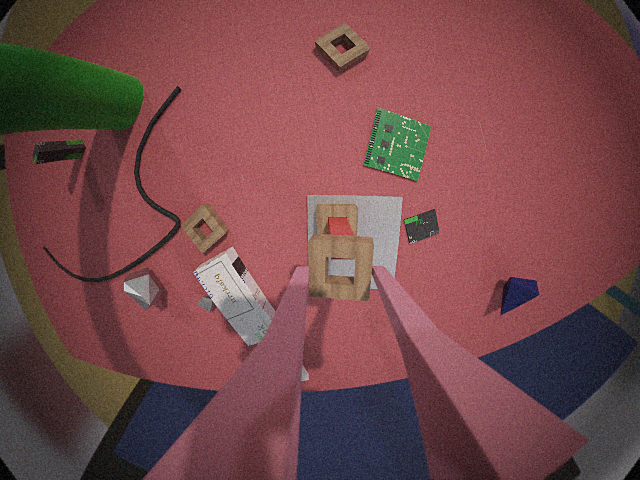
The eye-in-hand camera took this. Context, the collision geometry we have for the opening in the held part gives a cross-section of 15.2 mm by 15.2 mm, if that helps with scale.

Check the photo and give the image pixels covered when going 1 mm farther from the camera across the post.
1.6
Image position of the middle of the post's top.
(343, 249)
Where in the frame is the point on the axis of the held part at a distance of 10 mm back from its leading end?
(339, 271)
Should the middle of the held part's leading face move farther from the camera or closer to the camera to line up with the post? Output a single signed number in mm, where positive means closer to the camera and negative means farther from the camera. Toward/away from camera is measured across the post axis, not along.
3.8
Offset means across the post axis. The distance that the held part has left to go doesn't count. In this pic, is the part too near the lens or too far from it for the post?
Too far
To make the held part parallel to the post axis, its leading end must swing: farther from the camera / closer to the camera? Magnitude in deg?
3 degrees closer
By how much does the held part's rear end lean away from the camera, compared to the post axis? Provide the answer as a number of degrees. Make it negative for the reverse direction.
-3
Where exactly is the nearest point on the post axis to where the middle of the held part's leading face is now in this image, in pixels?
(345, 256)
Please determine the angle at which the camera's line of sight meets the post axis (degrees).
21
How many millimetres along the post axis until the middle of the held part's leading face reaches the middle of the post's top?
10.9 mm
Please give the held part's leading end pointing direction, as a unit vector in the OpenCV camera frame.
[0.19, -0.30, 0.94]
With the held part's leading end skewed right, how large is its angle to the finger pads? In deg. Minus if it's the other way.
11
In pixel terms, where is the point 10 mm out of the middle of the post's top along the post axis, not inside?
(345, 255)
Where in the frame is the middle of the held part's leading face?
(341, 263)
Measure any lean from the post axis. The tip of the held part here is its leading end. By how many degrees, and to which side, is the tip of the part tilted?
10° to the right
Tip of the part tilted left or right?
Right
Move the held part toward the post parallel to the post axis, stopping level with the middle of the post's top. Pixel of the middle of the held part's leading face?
(340, 256)
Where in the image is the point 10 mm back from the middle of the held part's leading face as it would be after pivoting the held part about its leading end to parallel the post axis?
(343, 271)
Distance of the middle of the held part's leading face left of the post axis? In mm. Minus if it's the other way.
2.7
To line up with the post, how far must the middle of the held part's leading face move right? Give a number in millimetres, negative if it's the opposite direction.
2.7
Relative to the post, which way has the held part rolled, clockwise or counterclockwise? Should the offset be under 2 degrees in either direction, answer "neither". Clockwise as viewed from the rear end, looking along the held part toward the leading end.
neither
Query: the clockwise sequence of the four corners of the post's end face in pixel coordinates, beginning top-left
(333, 239), (353, 239), (352, 258), (333, 258)
